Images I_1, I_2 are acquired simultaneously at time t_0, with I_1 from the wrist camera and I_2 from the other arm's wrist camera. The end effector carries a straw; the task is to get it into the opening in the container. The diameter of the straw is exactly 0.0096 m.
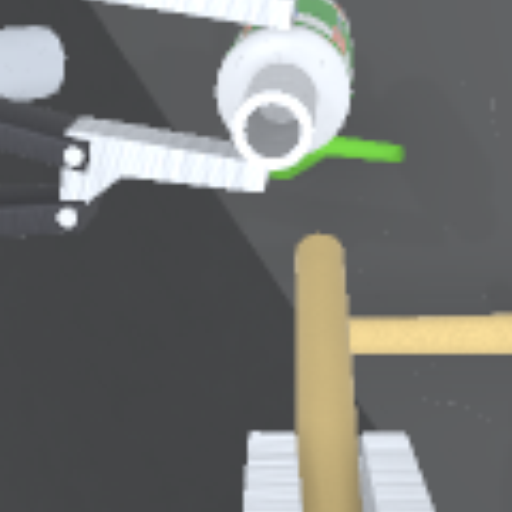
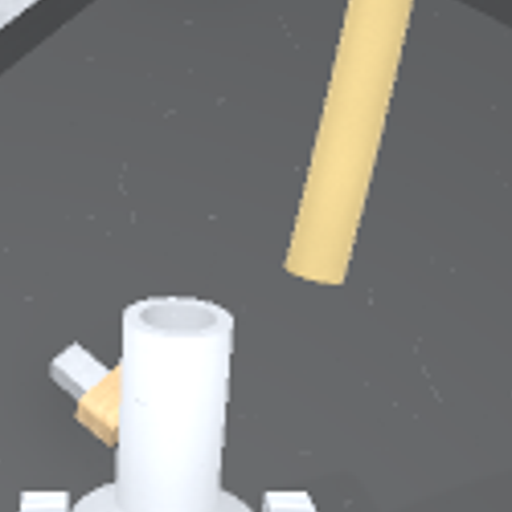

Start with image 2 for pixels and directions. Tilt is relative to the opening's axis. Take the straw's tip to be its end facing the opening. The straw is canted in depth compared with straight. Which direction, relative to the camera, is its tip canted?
Toward the camera
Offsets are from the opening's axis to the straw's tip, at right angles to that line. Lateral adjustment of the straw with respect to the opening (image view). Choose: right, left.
Left
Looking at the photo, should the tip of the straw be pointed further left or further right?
It should be pointed further right.
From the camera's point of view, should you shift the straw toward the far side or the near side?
The near side
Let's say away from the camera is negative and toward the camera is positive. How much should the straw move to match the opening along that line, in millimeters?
+17.2 mm
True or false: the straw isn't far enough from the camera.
False
